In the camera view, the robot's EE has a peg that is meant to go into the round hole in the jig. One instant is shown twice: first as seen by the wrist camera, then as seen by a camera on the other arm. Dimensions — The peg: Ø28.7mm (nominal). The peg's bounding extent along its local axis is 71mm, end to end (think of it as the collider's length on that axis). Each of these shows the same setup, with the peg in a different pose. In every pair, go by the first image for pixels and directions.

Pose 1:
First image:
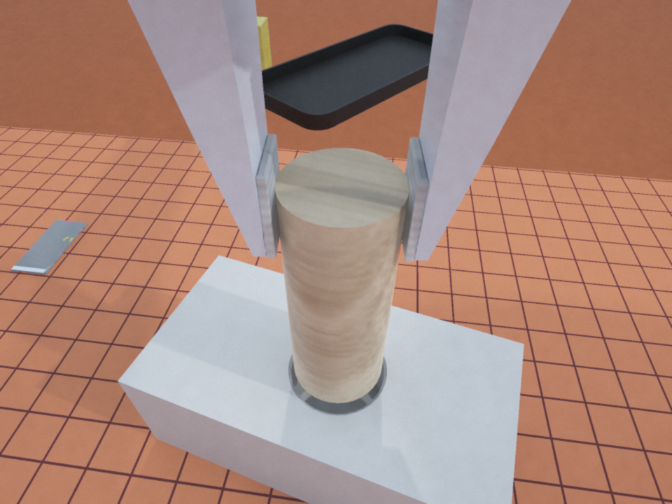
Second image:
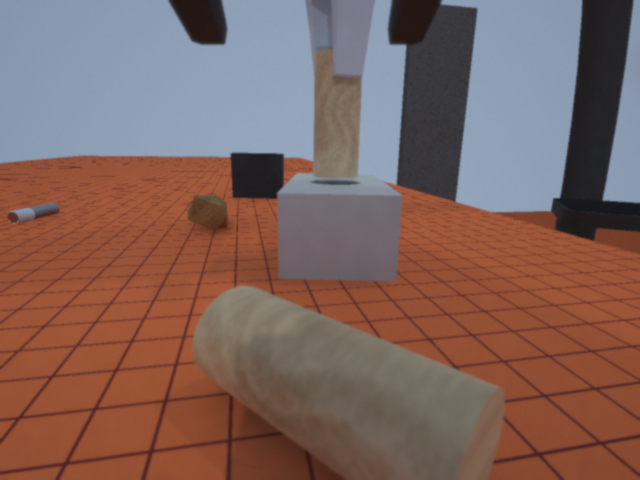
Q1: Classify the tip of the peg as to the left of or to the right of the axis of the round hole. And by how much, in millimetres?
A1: 0.0 mm
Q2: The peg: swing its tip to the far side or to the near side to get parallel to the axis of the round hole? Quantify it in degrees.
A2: 0 degrees
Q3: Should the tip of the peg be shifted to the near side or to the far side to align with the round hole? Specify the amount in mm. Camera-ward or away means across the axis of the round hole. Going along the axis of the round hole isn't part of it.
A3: 0.0 mm
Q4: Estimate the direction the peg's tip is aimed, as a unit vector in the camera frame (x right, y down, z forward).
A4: [-0.01, 0.71, 0.70]

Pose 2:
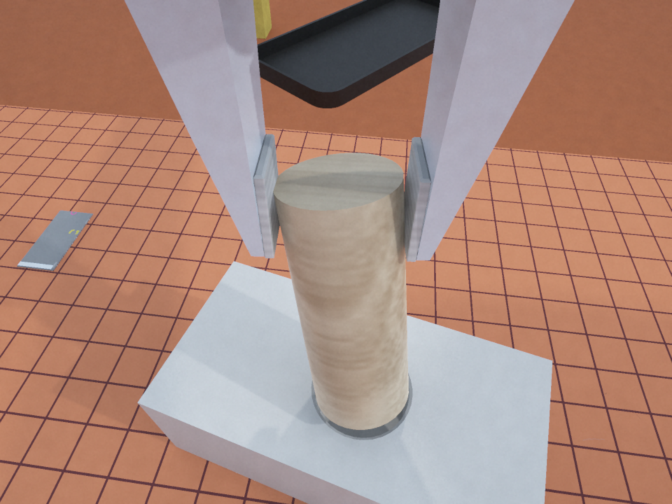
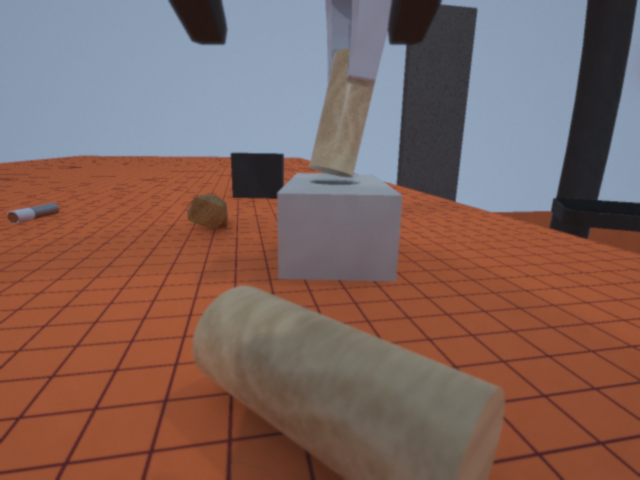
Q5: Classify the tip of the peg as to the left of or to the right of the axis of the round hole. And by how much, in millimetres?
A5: 0.0 mm
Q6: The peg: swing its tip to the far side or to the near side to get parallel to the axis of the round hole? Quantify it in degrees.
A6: 14 degrees to the far side
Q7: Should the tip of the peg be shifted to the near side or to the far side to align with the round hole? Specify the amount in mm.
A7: 3.0 mm to the far side
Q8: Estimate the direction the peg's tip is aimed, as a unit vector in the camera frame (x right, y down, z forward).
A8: [0.11, 0.82, 0.56]

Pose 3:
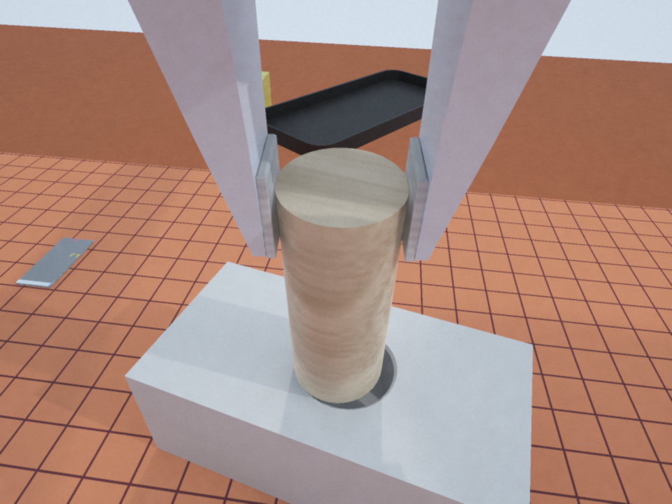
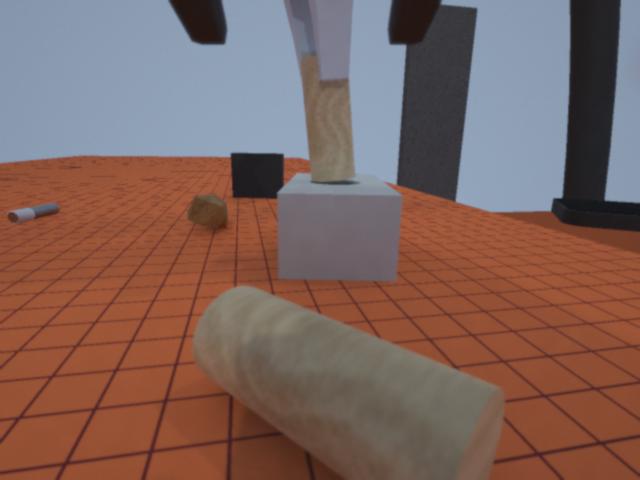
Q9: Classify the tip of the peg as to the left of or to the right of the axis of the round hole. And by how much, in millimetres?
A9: 3.2 mm left
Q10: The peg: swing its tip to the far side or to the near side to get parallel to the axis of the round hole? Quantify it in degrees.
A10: 6 degrees to the near side
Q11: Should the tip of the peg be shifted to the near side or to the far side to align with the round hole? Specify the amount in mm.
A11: 0.4 mm to the far side
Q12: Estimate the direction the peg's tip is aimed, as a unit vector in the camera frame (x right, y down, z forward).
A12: [-0.01, 0.71, 0.70]

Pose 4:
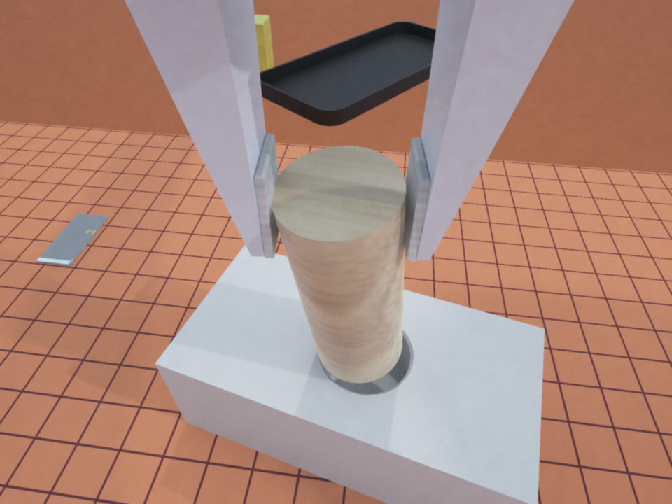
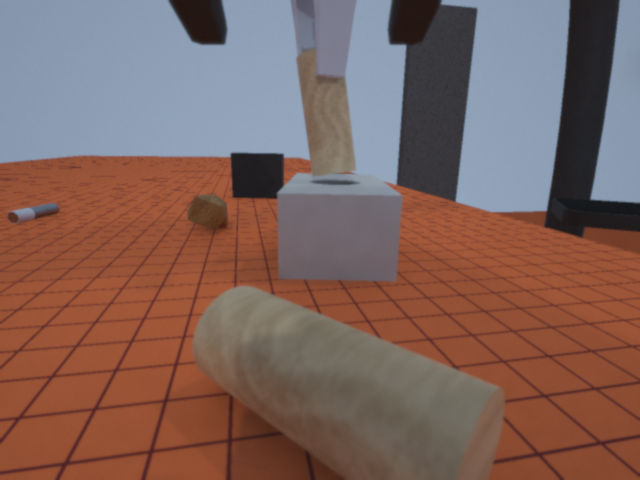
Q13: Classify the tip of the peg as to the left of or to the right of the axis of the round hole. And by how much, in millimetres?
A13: 2.5 mm left
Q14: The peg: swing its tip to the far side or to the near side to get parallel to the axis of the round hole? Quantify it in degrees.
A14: 8 degrees to the near side
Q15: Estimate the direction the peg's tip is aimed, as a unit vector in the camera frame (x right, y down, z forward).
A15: [0.10, 0.62, 0.78]
